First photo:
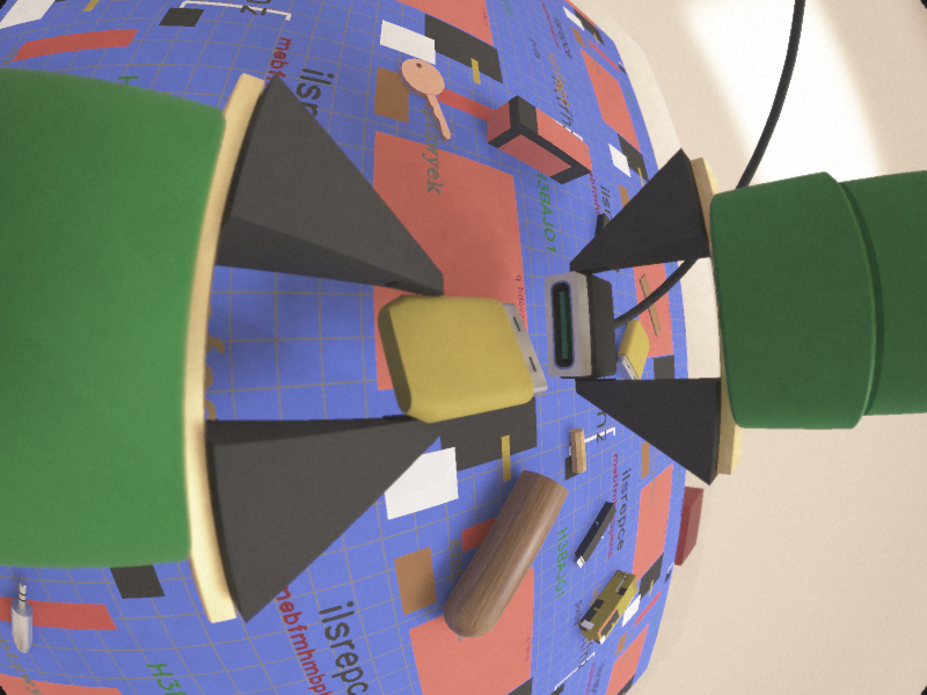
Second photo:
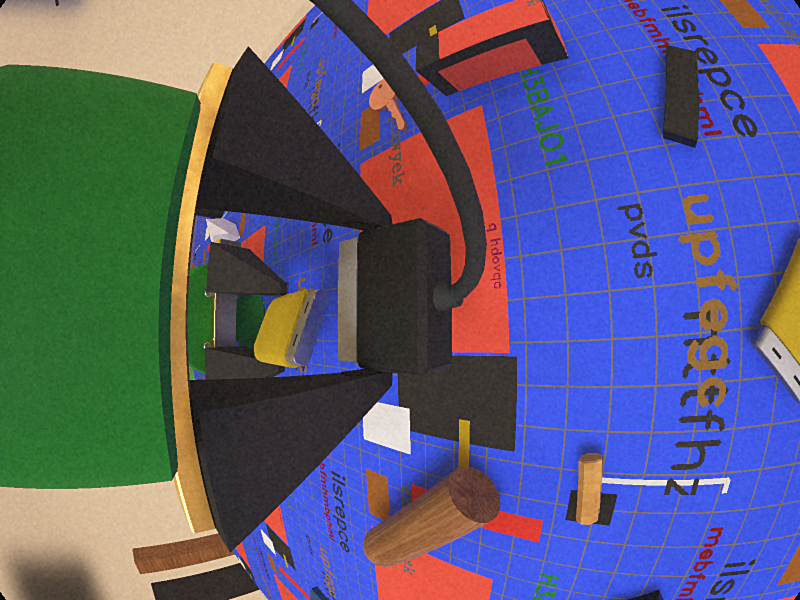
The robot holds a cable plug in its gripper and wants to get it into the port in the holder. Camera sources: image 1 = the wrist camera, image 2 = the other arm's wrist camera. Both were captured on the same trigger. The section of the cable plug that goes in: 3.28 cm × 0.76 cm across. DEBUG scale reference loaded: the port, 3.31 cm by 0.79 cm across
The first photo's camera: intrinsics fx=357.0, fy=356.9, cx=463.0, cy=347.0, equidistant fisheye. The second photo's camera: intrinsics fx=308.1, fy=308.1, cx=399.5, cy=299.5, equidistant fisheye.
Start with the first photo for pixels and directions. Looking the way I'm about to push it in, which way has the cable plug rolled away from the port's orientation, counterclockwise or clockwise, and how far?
Counterclockwise, 23.5°.
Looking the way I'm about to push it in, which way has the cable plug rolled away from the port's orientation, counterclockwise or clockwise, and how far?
Counterclockwise, 23.5°.
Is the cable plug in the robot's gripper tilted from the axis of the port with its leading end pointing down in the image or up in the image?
up
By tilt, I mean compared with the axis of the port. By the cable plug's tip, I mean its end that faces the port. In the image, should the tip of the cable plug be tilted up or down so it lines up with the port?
down
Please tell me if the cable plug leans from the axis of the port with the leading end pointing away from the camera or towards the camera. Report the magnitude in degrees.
towards, 6.2°
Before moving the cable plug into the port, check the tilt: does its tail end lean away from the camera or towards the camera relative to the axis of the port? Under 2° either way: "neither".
away
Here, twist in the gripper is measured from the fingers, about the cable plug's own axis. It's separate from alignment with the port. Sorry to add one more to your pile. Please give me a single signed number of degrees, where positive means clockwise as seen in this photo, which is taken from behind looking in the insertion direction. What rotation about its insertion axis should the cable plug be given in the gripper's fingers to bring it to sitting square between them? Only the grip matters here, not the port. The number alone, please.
22.8
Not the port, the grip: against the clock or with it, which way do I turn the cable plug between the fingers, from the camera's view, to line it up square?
with
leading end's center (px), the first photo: (524, 348)
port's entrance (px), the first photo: (562, 324)
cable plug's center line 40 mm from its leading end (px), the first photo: (420, 355)
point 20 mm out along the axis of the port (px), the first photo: (533, 320)
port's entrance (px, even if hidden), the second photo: (354, 301)
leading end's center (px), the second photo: (312, 326)
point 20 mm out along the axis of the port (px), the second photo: (318, 302)
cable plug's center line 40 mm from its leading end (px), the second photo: (273, 328)
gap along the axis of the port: 25 mm
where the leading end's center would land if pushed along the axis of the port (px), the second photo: (355, 328)
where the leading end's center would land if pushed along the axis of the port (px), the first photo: (561, 349)
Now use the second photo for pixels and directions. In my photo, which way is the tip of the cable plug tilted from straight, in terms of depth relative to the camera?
Toward the camera
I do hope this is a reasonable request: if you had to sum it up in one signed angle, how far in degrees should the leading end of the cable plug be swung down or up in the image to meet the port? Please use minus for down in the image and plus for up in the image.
-3.1°
